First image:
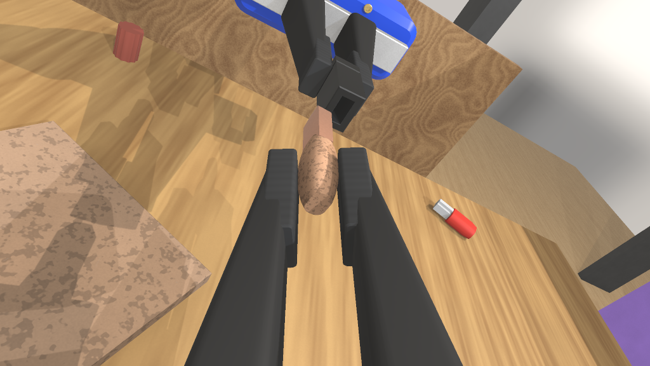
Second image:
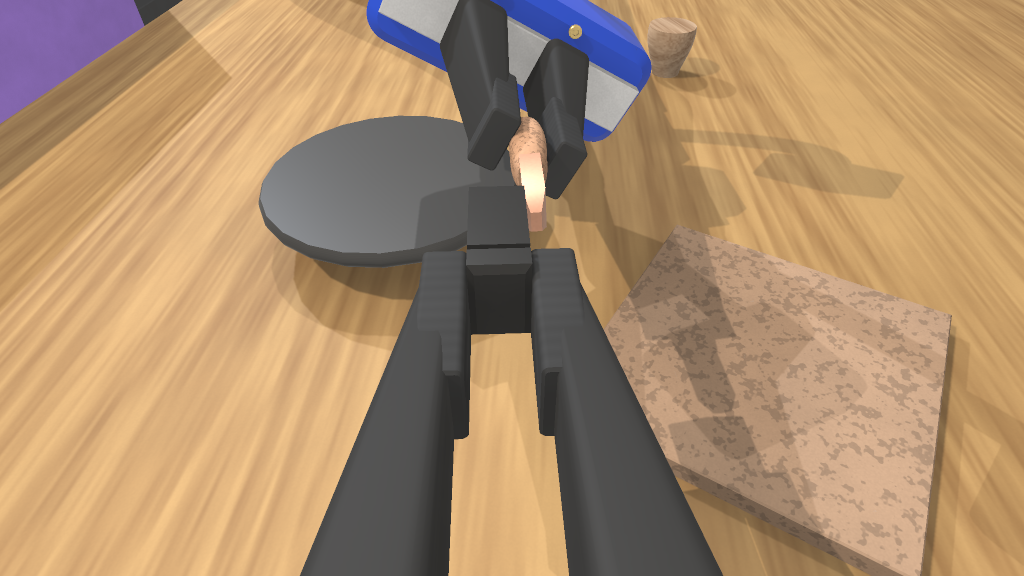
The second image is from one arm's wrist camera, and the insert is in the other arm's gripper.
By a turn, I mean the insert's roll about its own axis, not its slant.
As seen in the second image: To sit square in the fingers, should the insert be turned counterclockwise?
No

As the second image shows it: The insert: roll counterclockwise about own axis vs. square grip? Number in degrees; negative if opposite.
32
